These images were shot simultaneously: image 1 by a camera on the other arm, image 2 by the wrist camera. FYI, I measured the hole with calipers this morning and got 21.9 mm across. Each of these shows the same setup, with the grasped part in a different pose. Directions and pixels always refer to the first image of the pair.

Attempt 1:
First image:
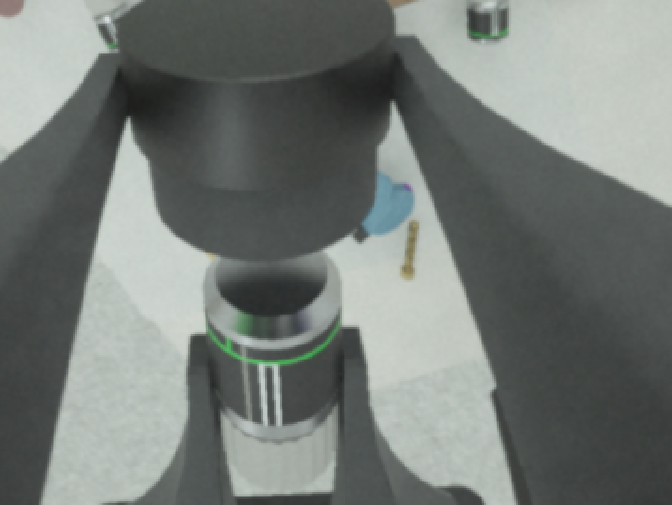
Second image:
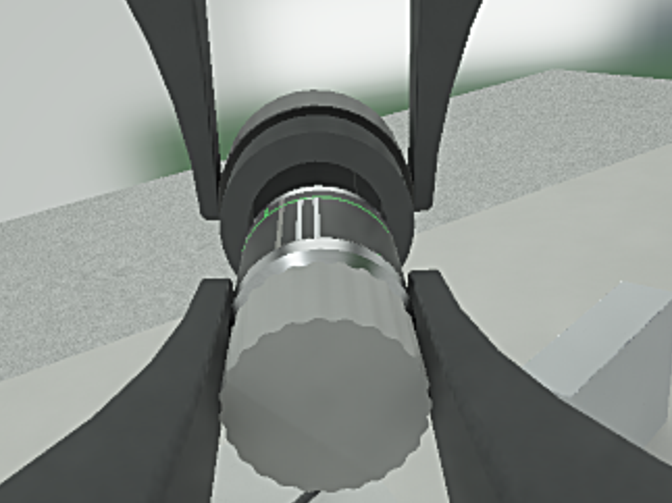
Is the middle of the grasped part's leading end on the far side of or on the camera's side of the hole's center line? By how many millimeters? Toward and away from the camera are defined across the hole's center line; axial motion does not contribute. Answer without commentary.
camera's side, 2.1 mm
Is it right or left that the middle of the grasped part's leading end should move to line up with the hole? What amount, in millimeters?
left, 0.1 mm
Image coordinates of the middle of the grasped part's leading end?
(270, 272)
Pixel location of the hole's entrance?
(264, 181)
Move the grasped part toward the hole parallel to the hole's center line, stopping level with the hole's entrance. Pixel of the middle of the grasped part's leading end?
(266, 191)
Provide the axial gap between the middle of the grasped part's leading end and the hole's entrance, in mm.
14.7 mm

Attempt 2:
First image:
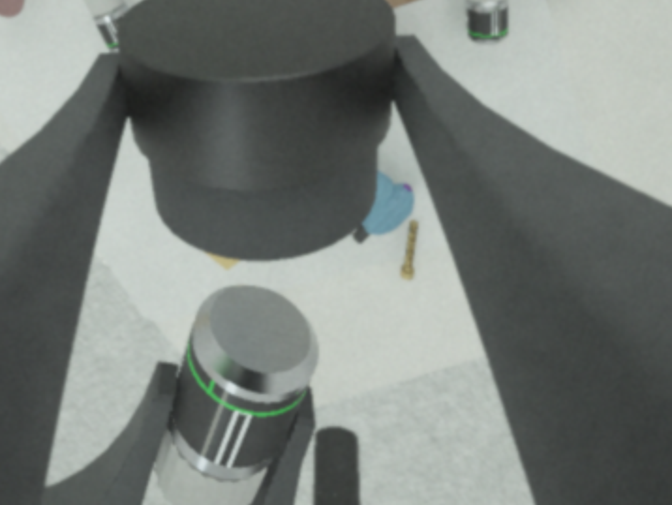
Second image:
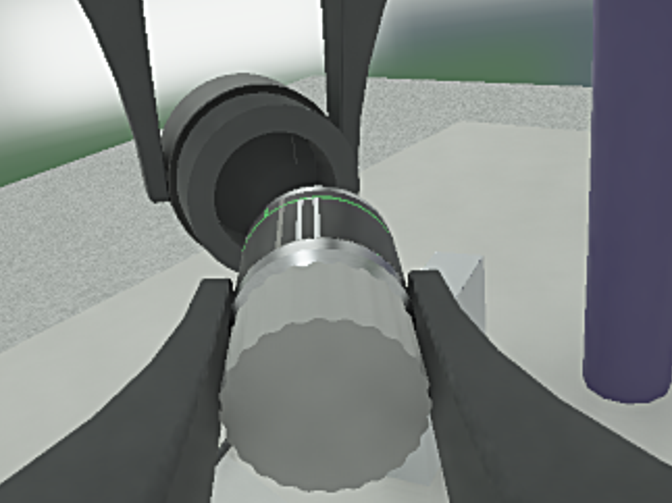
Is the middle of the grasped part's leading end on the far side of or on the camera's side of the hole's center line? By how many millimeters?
camera's side, 0.3 mm
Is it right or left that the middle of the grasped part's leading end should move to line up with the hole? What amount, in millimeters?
right, 2.0 mm
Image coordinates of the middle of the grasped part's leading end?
(260, 326)
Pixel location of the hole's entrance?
(264, 181)
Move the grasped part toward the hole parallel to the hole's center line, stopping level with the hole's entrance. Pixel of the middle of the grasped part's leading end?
(250, 183)
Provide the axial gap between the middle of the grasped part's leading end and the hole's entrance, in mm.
27.8 mm
